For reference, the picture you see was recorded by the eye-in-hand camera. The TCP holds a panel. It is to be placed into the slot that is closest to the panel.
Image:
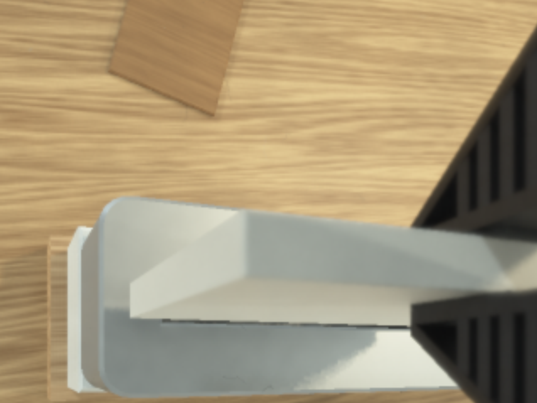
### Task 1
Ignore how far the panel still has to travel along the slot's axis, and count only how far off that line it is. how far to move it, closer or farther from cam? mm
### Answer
farther, 8.8 mm

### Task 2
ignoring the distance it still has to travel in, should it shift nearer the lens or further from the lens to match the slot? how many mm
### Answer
further from the lens, 8.8 mm

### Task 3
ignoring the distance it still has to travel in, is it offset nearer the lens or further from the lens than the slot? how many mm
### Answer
nearer the lens, 8.8 mm
